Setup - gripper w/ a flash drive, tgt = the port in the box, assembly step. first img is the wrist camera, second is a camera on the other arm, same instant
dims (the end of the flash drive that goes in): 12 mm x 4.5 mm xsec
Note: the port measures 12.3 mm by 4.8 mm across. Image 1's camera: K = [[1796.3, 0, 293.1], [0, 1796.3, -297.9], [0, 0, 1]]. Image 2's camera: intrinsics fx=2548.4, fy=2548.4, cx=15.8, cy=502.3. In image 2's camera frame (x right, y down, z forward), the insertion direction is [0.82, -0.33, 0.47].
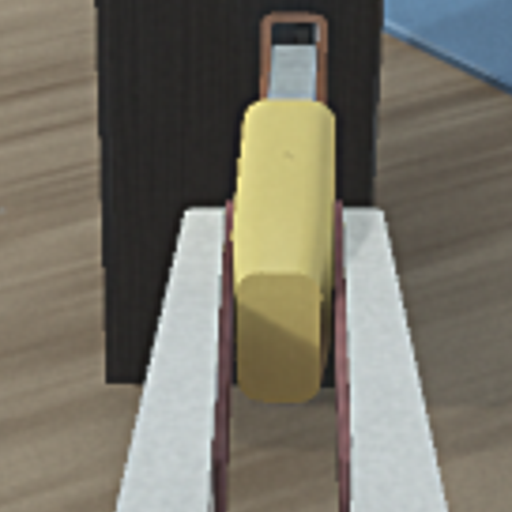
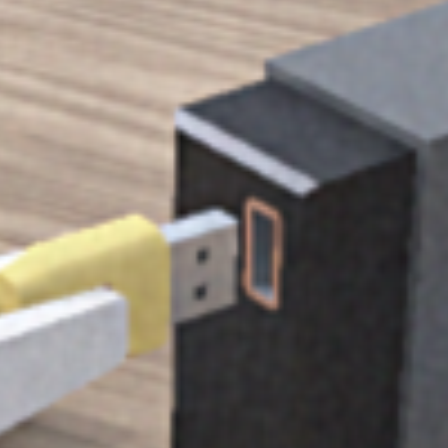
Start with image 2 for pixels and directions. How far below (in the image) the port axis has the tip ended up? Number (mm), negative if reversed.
-1.3
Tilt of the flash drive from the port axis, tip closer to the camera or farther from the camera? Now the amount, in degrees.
closer, 1°
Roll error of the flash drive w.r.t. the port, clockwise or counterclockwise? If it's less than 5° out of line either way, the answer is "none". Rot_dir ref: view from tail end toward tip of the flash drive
none
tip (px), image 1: (294, 94)
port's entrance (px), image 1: (293, 70)
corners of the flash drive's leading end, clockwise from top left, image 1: (272, 43), (317, 44), (316, 143), (272, 142)
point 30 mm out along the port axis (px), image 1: (293, 273)
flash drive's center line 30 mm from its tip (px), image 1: (281, 305)
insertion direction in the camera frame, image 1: [0.00, -0.42, 0.91]
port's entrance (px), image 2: (262, 254)
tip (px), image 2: (226, 256)
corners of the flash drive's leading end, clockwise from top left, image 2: (217, 208), (238, 220), (236, 303), (215, 291)
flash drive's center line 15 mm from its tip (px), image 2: (132, 286)
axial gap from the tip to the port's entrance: 6.1 mm
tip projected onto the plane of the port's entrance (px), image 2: (263, 243)
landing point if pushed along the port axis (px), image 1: (294, 57)
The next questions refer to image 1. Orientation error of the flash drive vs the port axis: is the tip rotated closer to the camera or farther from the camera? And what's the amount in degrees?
farther, 1°
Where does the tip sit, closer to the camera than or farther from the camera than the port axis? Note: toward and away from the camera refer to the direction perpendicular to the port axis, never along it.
closer
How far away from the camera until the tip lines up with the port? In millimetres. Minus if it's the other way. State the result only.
+1.7
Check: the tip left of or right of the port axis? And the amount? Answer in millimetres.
right, 0.1 mm
